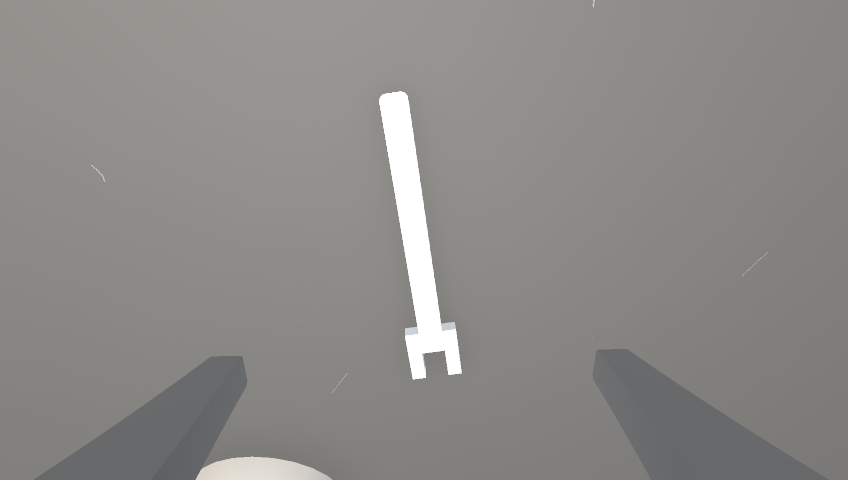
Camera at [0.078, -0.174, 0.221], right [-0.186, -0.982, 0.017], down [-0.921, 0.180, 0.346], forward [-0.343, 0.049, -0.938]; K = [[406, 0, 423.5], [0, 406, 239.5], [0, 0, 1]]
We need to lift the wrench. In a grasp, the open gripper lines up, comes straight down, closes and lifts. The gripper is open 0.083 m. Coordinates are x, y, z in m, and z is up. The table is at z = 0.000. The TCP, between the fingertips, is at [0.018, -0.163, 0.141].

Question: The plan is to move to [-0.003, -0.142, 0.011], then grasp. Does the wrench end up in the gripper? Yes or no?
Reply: No

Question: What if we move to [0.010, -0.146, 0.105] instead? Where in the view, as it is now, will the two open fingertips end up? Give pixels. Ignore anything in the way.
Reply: [246, 326] and [498, 321]

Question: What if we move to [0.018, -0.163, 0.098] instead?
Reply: [295, 286] and [542, 282]
